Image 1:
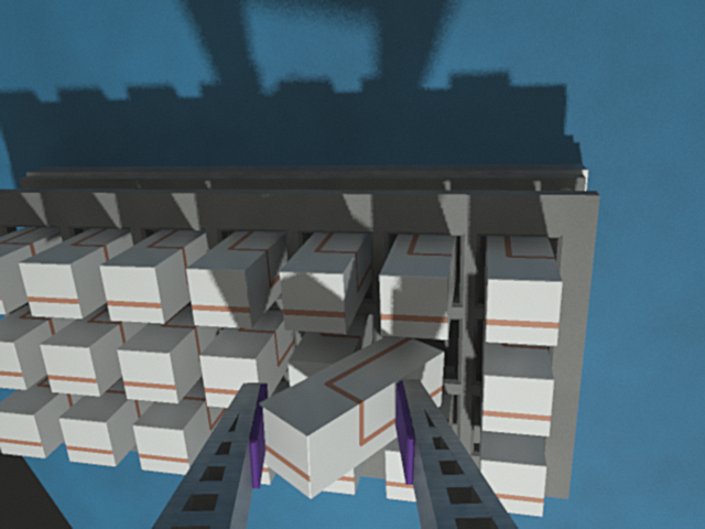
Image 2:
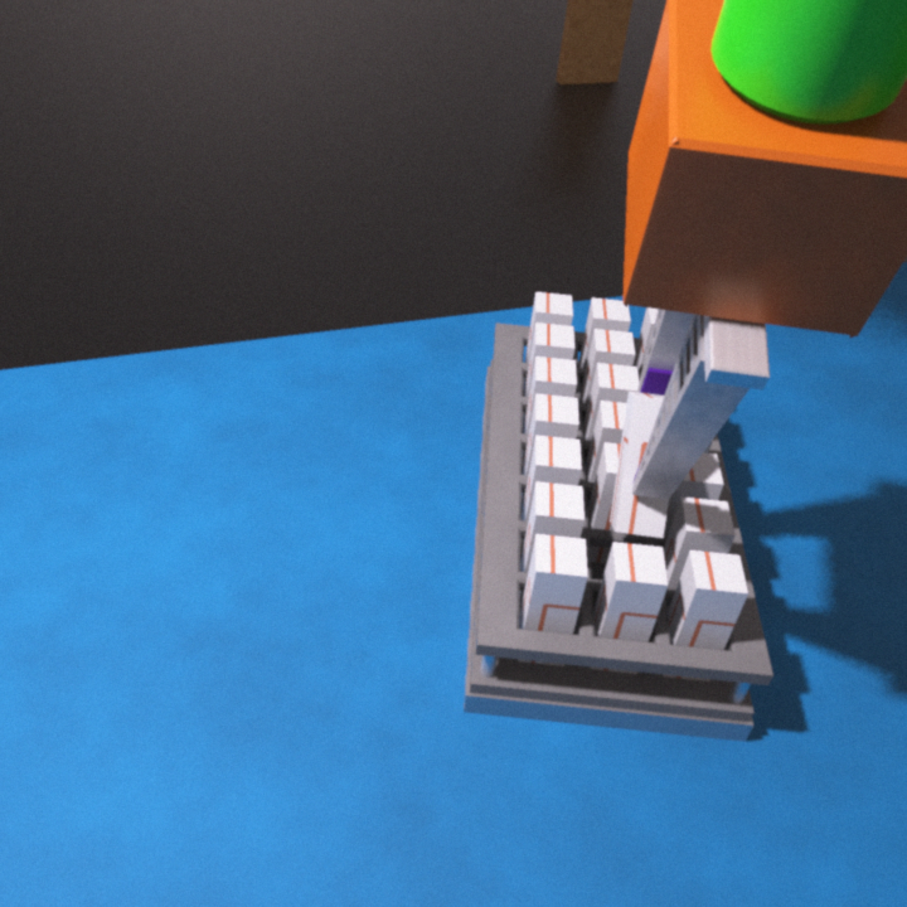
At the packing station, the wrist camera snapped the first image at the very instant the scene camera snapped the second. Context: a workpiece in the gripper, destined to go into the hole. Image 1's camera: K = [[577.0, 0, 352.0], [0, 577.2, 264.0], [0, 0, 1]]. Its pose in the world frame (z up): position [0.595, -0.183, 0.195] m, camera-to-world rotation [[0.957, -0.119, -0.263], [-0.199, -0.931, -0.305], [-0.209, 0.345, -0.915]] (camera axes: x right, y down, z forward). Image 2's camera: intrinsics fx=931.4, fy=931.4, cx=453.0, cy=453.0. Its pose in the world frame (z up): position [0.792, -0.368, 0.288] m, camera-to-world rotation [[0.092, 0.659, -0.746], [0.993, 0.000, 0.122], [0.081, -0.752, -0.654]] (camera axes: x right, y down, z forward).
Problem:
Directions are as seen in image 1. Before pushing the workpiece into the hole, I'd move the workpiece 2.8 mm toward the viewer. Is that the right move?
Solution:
No. That move goes the wrong way. Swing the workpiece's back end 31.6° to the right and 5.5° toward the viewer, pivoting on its leading end. Turn it 2.7° anticlockwise, as seen from its back end. Shift the workpiece 2.8 mm away from the viewer. Then slide it straight in.
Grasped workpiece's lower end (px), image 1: (418, 367)
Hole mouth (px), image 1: (424, 349)
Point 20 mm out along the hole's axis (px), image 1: (417, 384)
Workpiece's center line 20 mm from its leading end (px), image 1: (370, 397)
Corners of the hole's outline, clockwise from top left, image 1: (389, 317), (459, 320), (458, 381), (391, 376)
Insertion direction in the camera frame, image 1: [0.21, -0.34, 0.92]
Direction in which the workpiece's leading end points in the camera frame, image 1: [0.70, -0.26, 0.67]
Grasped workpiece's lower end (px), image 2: (635, 529)
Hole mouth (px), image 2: (618, 559)
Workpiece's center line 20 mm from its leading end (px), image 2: (643, 475)
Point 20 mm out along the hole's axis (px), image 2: (630, 520)
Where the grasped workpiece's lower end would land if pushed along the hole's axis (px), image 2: (626, 559)
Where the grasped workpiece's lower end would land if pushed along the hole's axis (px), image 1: (423, 341)
